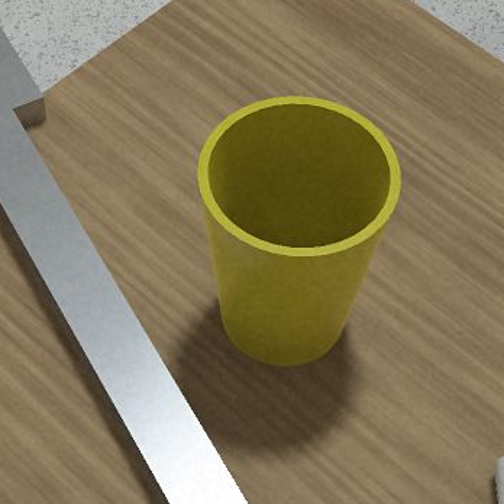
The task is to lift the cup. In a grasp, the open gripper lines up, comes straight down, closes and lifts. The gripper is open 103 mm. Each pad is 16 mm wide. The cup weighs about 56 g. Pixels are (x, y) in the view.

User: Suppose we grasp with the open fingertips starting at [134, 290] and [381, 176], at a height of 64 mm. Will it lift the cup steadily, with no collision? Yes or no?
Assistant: Yes
